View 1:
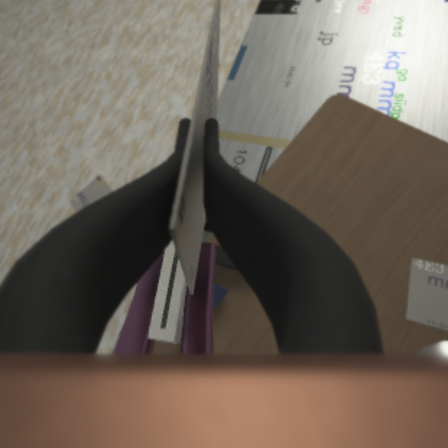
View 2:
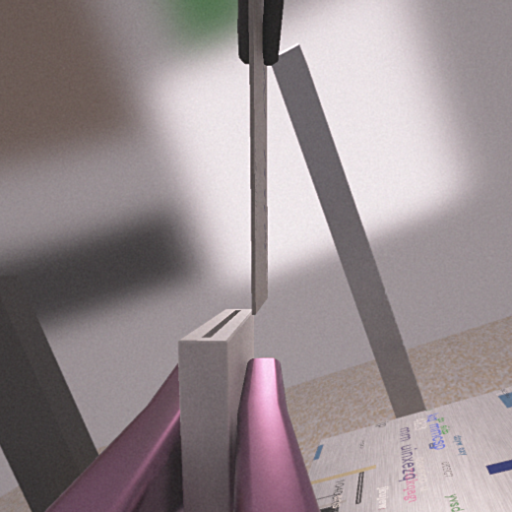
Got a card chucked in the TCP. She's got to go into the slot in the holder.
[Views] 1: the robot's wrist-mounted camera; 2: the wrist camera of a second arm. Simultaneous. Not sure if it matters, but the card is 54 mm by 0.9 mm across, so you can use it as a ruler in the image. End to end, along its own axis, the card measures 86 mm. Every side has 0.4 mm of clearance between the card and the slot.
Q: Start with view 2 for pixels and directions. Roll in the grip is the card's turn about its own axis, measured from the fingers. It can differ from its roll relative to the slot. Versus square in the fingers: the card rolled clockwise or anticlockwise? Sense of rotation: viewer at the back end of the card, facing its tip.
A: clockwise
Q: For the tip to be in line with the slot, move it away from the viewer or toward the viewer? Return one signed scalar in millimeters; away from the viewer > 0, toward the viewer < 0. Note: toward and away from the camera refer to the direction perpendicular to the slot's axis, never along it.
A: -10
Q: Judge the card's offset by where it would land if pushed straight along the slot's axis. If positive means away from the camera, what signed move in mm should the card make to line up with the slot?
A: -10 mm
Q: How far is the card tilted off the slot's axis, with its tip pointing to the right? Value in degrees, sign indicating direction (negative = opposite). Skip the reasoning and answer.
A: 0.3
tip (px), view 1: (204, 217)
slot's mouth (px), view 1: (178, 246)
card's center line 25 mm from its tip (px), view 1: (203, 195)
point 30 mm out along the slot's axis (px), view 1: (172, 224)
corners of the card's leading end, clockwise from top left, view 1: (213, 155), (215, 156), (193, 290), (191, 290)
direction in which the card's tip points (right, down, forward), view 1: [-0.02, 0.49, 0.87]
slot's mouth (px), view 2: (226, 320)
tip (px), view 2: (261, 305)
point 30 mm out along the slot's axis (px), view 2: (224, 191)
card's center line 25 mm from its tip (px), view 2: (260, 207)
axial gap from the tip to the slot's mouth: 3 mm
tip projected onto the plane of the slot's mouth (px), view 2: (261, 316)
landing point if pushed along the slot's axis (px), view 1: (204, 219)
